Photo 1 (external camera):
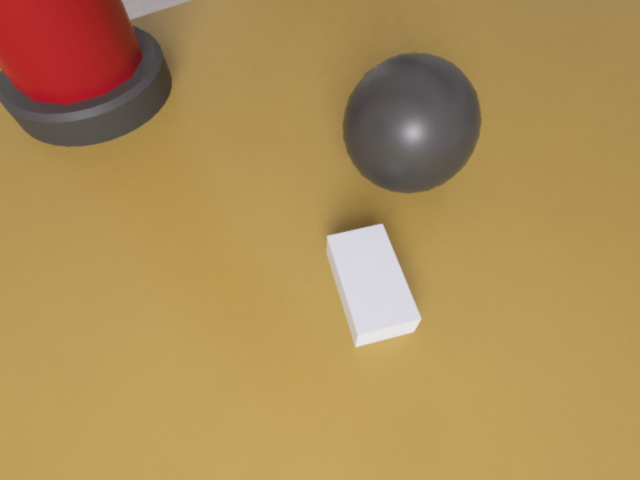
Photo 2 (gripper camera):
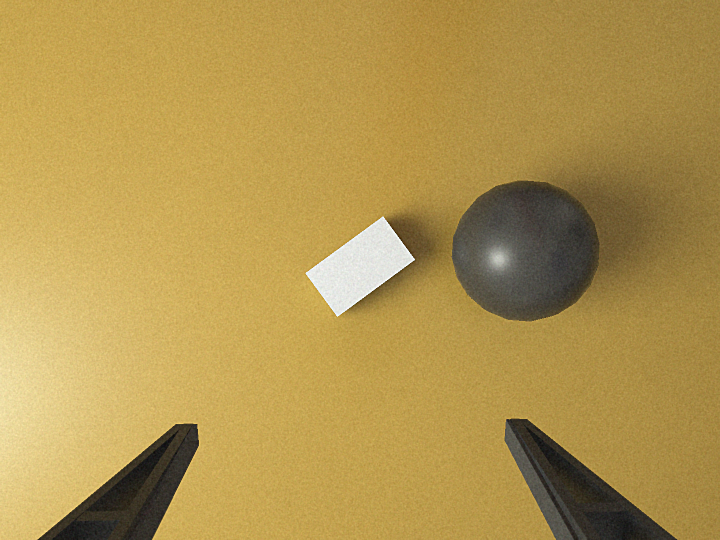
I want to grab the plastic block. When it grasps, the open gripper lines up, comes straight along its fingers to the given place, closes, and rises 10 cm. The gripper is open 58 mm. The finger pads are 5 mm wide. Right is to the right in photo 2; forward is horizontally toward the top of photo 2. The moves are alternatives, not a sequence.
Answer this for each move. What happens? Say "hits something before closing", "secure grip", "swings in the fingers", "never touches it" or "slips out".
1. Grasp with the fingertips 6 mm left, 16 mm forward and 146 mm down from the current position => slips out
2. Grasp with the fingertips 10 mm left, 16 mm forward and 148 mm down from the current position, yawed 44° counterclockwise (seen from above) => hits something before closing
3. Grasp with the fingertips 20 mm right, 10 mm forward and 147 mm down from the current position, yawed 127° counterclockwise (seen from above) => hits something before closing
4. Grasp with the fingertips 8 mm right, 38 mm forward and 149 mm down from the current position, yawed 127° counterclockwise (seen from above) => secure grip
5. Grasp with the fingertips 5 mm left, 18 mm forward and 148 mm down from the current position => slips out
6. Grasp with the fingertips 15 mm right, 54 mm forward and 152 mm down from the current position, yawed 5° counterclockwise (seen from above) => hits something before closing
